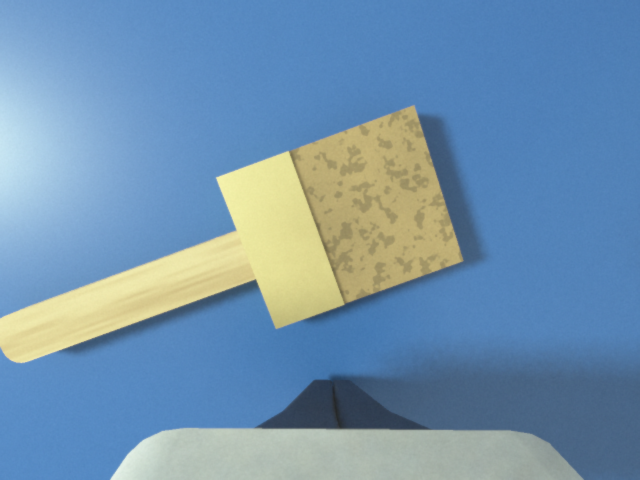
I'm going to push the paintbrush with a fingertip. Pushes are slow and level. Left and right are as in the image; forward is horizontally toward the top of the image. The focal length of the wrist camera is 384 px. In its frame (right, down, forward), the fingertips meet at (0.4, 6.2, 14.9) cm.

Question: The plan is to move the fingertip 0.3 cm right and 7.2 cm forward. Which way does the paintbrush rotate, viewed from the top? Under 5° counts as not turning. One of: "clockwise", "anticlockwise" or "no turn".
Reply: anticlockwise
